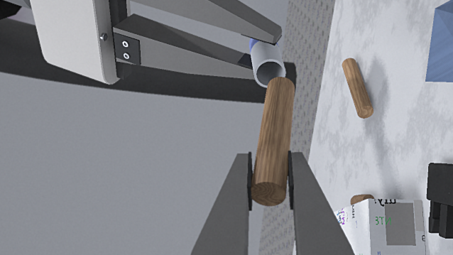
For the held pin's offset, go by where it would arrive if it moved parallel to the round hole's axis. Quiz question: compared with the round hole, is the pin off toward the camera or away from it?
Toward it
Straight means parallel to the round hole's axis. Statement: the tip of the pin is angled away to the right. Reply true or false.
true
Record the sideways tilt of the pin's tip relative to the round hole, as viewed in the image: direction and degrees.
Right, 12°
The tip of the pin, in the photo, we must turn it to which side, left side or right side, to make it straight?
left
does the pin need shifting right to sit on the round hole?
no
